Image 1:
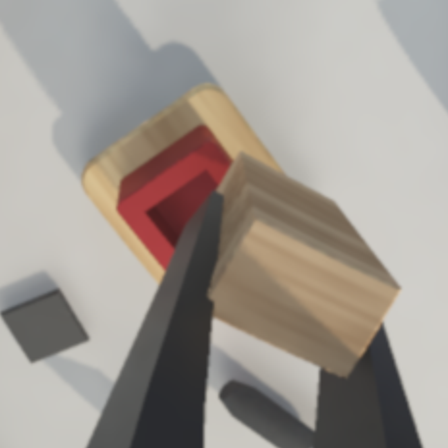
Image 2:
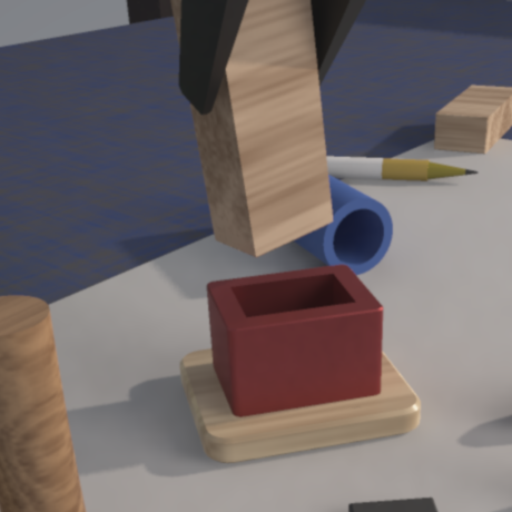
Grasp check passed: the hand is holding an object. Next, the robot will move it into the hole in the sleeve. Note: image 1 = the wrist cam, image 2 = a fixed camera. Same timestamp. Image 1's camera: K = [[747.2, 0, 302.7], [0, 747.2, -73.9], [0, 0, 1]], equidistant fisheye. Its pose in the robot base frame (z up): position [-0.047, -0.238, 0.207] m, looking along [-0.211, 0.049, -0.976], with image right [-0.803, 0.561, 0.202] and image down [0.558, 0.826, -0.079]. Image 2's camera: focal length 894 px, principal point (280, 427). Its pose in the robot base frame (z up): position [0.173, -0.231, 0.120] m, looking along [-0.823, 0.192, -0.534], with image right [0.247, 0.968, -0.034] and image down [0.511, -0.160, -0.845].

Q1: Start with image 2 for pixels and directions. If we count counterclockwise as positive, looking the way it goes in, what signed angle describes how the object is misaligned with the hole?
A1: 25°
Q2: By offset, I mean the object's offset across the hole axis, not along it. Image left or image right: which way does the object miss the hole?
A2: Image left
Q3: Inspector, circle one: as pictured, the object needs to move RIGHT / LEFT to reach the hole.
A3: Right
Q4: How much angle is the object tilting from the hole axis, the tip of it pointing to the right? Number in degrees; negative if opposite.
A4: 6
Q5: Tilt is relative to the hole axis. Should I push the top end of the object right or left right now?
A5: Right
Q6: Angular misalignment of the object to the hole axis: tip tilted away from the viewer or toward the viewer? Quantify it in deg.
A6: 3° away
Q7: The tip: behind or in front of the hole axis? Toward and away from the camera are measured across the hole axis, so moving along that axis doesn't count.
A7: behind
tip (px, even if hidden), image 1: (269, 206)
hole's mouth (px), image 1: (208, 232)
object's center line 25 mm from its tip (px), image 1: (278, 233)
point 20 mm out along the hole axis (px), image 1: (215, 261)
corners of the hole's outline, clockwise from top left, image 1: (144, 211), (206, 169), (270, 251), (209, 292)
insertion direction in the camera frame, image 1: [-0.20, 0.08, 0.98]
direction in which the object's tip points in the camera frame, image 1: [-0.11, 0.15, 0.98]
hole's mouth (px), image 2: (291, 294)
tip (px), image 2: (274, 232)
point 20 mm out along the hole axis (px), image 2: (289, 214)
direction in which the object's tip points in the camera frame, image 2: [0.13, 0.81, 0.58]
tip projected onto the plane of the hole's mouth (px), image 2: (275, 269)
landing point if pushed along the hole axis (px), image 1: (263, 194)
